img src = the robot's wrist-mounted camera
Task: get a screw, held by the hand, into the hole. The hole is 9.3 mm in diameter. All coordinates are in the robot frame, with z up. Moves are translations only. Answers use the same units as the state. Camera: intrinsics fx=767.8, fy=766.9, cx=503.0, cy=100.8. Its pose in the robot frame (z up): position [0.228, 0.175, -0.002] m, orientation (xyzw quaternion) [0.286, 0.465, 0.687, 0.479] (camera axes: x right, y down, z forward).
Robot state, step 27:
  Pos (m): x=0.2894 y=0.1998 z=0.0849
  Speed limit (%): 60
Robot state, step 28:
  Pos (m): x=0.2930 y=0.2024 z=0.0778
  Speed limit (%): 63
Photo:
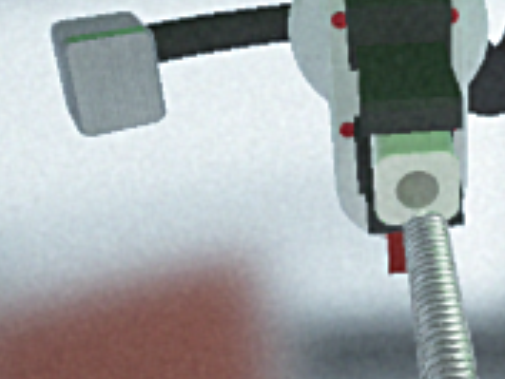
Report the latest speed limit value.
63%

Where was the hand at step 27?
x=0.2894 y=0.1998 z=0.0849

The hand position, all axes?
x=0.2930 y=0.2024 z=0.0778

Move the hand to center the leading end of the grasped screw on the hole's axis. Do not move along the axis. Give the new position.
x=0.2926 y=0.2035 z=0.0878
